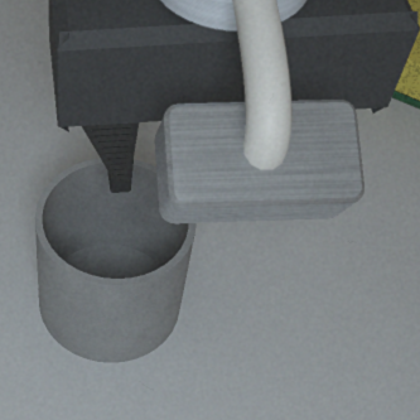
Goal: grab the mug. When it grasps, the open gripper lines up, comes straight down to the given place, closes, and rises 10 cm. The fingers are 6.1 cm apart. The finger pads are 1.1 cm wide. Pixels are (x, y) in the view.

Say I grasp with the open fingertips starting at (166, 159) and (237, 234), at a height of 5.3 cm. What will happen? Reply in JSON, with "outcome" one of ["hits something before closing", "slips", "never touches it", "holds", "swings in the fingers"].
{"outcome": "holds"}
